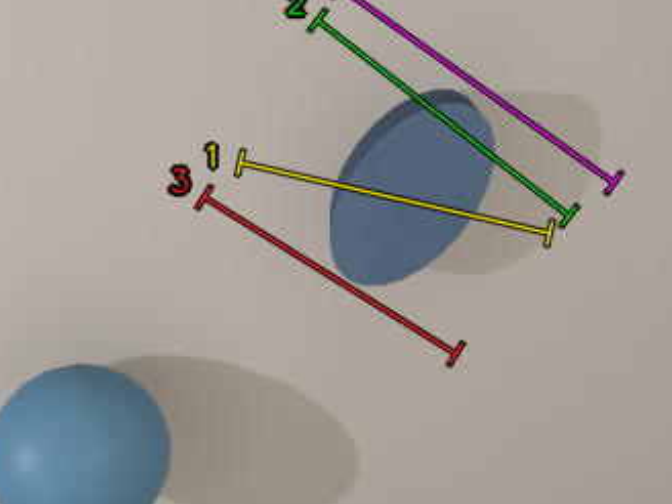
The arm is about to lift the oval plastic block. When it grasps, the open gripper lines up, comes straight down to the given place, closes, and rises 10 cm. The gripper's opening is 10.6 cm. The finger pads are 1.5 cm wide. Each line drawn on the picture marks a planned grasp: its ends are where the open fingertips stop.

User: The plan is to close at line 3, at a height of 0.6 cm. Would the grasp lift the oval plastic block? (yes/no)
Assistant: no
